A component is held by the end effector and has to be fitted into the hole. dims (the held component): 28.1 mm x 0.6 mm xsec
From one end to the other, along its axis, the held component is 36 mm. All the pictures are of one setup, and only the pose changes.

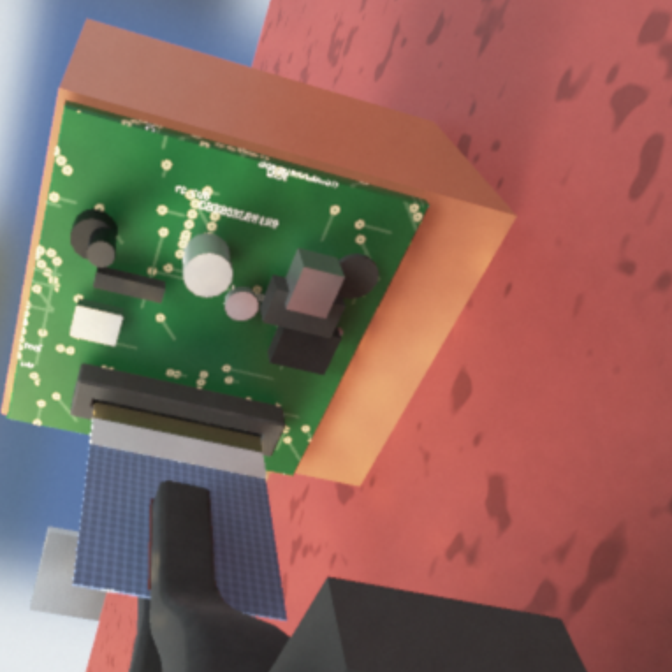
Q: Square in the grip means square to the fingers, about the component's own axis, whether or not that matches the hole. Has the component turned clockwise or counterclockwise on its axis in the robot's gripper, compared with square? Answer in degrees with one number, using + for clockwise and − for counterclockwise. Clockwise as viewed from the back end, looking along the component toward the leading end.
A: 0

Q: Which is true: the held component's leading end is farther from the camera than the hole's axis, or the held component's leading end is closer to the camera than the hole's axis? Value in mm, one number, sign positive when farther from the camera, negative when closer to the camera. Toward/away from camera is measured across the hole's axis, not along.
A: 0

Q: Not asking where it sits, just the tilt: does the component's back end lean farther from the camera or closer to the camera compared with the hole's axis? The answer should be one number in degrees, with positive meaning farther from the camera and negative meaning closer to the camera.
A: 0

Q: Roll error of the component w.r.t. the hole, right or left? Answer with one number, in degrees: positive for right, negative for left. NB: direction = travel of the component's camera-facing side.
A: 0

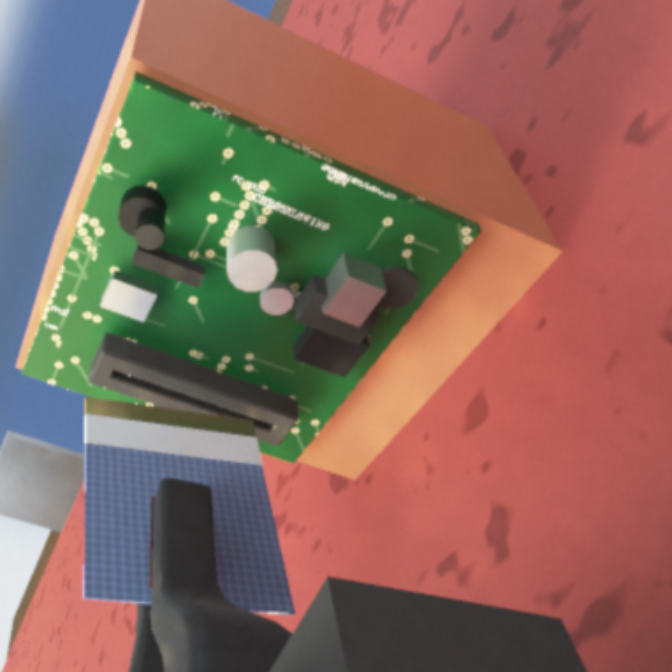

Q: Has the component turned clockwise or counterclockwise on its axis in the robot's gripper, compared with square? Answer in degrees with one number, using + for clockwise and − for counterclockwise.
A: -1

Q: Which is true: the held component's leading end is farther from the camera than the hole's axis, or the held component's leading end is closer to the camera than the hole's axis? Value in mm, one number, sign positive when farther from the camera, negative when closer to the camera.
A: 0

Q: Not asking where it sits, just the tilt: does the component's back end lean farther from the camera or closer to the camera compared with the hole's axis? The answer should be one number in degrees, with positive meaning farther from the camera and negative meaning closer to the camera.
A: 0

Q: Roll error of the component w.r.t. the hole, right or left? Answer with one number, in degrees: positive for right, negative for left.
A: -8

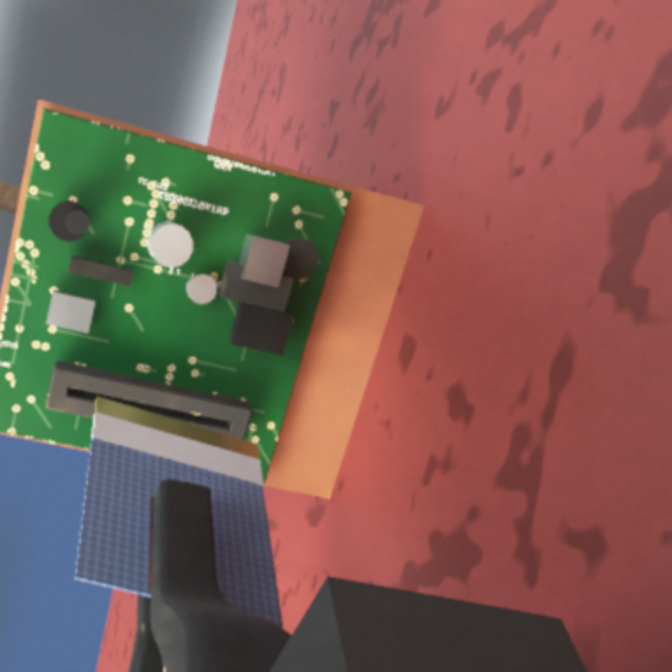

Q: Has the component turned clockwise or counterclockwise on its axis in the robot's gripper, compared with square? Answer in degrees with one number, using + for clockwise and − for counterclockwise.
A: 6

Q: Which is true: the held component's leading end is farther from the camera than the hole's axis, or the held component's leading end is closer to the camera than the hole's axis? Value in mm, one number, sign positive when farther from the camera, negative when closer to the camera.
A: 2

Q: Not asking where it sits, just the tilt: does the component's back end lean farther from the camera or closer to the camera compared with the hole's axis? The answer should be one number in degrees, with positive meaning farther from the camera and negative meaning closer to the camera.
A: 19

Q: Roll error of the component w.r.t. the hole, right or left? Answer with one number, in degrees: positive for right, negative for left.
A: 6

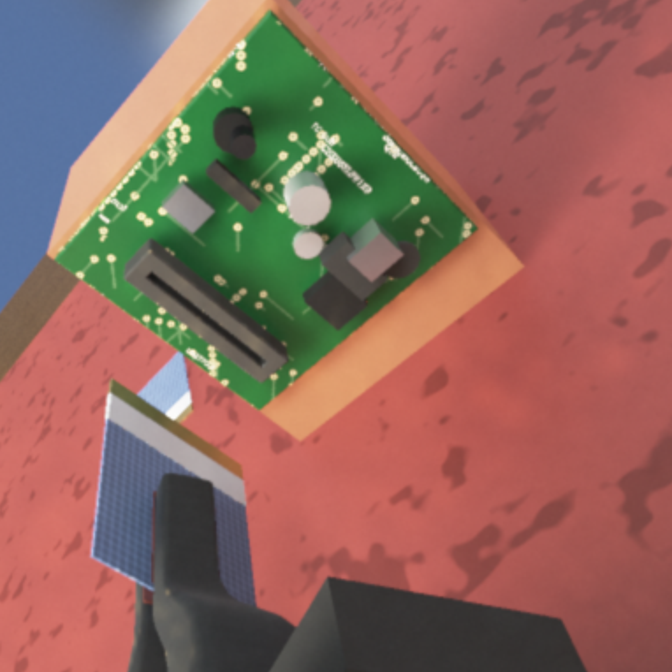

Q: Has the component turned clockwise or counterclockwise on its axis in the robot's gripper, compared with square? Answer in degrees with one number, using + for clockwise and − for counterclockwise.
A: 25

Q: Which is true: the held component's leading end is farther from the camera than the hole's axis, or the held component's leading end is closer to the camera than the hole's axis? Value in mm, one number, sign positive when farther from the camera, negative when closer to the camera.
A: 6

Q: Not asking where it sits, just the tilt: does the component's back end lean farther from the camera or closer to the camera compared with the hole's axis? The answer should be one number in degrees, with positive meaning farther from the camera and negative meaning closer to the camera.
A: 0

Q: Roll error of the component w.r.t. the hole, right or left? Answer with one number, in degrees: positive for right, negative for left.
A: -1

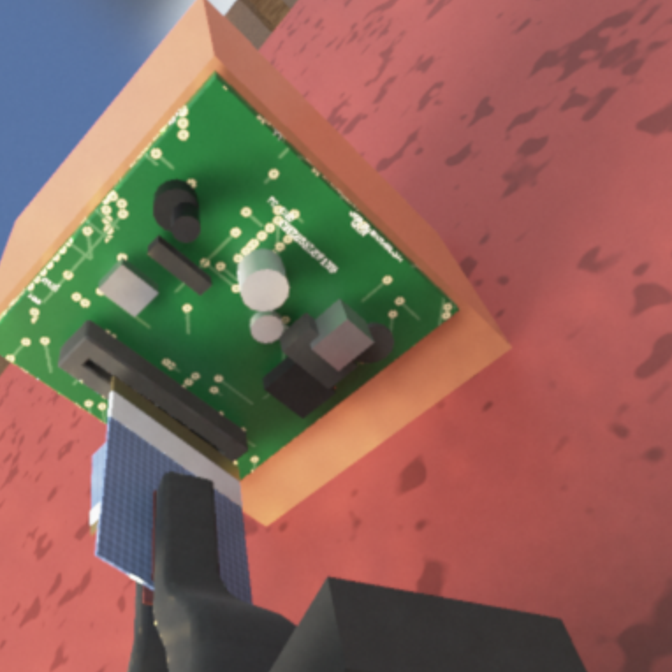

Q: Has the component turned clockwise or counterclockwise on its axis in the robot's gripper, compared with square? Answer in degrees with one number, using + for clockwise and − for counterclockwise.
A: 28

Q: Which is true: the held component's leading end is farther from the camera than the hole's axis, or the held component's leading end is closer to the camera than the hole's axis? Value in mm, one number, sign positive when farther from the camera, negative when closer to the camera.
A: 3

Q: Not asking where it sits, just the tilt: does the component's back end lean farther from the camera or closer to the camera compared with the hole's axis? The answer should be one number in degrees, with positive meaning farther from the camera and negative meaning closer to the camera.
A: 0

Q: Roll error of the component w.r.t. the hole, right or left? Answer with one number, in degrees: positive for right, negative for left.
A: 2

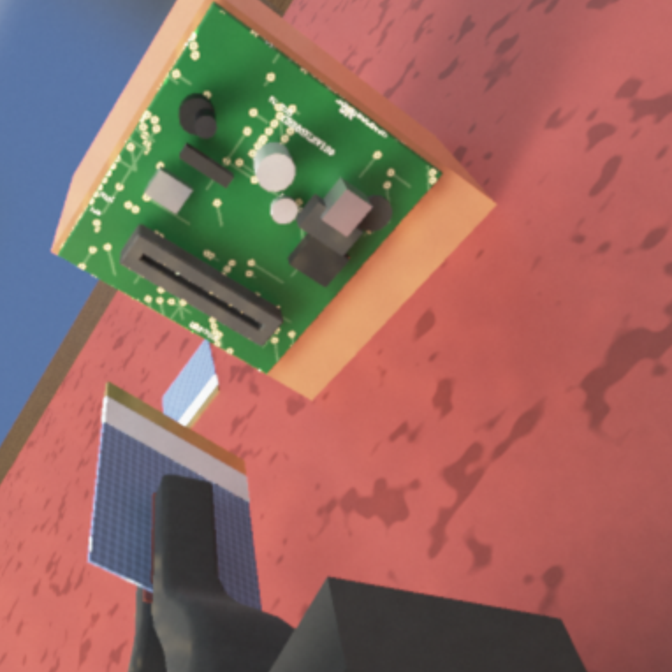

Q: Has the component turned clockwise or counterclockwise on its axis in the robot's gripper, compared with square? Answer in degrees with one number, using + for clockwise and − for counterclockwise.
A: 22

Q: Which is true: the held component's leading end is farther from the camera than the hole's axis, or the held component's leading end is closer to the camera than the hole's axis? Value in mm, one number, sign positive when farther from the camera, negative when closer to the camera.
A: 4

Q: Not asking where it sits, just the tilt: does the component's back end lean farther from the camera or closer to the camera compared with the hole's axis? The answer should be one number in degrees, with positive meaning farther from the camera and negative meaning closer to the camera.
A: 1

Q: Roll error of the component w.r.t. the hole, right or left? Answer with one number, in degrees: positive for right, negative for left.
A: 4
